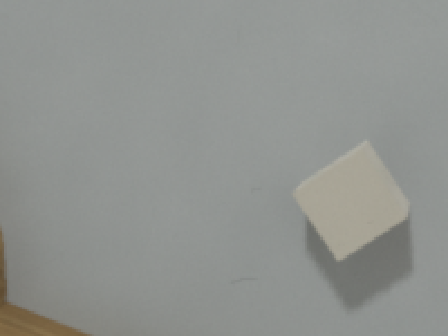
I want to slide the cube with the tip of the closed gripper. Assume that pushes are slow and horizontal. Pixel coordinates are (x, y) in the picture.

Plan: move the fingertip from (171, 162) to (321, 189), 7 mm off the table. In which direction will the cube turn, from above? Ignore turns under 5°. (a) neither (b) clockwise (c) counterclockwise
a
